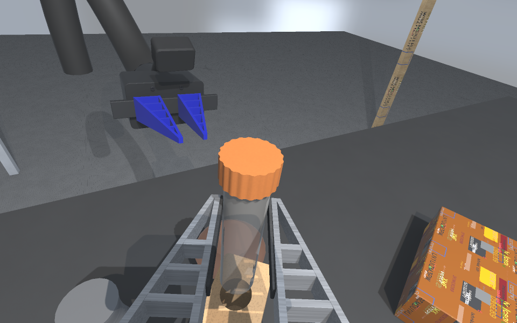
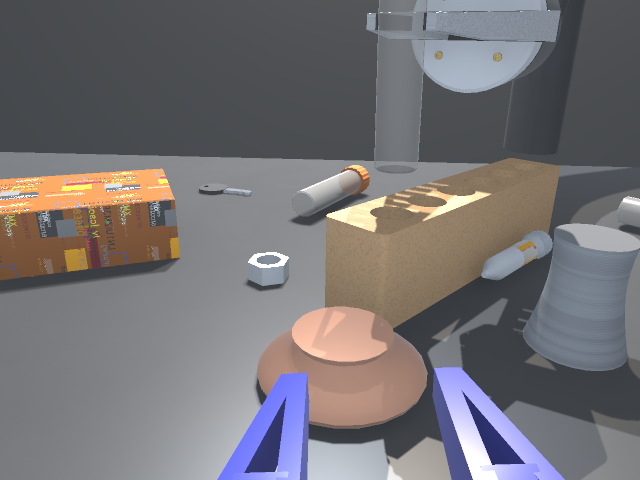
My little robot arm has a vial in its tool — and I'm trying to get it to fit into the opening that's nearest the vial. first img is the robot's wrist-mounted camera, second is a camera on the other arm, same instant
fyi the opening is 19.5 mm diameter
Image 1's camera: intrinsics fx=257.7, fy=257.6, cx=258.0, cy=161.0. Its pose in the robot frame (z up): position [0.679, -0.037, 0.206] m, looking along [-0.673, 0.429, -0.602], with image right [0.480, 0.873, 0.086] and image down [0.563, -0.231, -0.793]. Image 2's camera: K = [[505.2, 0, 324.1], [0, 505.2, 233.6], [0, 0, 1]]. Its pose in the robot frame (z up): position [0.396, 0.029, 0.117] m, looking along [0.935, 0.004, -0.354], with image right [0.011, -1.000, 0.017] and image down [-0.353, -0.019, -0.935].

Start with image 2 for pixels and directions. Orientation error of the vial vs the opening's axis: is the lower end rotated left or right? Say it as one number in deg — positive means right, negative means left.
+1

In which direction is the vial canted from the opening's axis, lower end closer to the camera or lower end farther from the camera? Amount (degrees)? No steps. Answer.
Closer, 1°

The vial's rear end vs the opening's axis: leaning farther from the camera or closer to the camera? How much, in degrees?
Farther, 1°
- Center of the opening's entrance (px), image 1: [235, 293]
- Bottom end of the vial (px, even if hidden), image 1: [236, 278]
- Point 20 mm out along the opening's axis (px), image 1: [237, 276]
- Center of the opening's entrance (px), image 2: [391, 213]
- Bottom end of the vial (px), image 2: [395, 169]
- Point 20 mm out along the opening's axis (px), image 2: [394, 169]
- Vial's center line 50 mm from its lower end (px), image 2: [401, 47]
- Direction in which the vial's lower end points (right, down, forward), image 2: [0.01, 0.94, 0.34]
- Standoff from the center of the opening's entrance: 20 mm
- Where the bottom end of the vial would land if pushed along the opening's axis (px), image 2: [392, 212]
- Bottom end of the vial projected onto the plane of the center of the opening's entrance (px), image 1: [235, 295]
